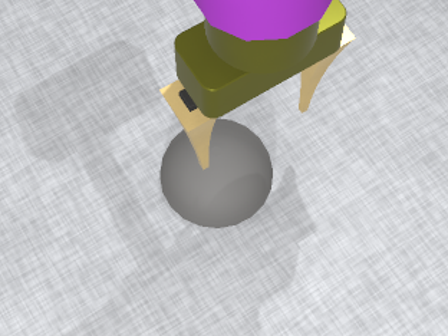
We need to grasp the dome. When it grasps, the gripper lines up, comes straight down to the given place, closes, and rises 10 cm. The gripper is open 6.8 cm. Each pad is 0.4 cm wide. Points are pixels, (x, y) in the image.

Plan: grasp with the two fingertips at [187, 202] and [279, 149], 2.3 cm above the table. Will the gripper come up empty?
Yes.
